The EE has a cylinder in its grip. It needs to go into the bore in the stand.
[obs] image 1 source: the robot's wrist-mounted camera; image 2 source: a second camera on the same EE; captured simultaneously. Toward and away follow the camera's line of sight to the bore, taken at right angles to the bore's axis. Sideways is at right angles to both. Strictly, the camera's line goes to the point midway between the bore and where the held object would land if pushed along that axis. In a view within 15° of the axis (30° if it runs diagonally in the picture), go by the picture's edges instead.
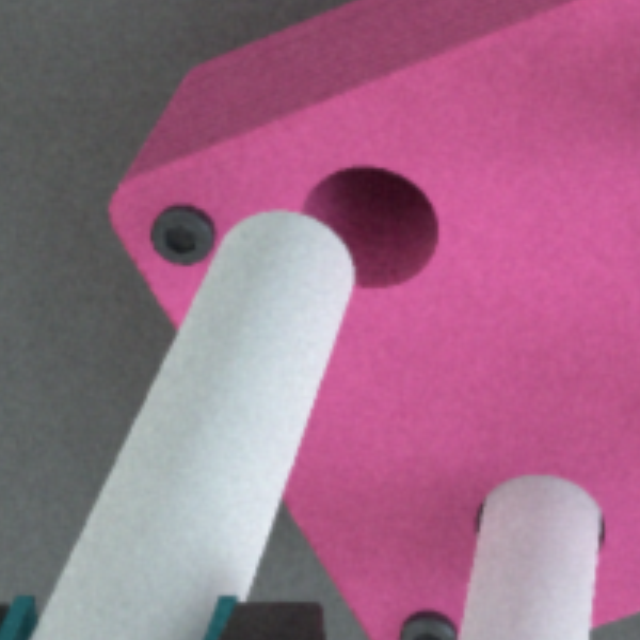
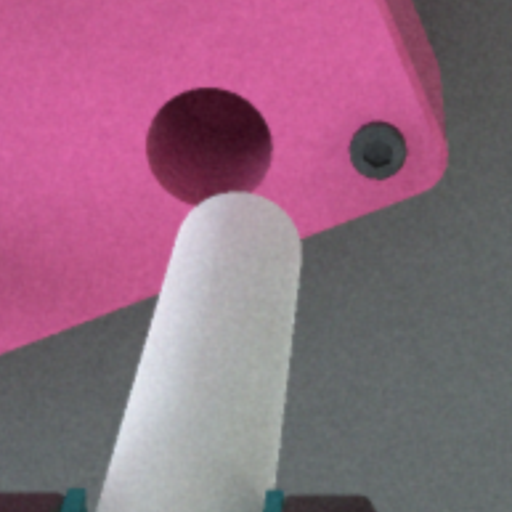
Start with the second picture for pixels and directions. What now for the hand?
Move the cylinder 4 mm left and 3 mm to the near side. Then slide it straight in.
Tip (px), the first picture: (284, 271)
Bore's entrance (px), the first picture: (369, 228)
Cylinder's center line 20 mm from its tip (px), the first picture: (223, 422)
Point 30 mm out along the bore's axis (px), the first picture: (296, 437)
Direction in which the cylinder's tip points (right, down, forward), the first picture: [0.02, -0.40, 0.92]
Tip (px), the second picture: (238, 251)
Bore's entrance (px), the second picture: (209, 148)
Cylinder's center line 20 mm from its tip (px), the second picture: (214, 370)
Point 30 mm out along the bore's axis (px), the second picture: (166, 297)
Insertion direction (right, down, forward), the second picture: [0.00, -0.21, 0.98]
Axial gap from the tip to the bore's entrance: 14 mm
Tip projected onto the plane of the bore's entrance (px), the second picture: (251, 187)
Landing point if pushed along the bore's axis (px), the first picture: (319, 187)
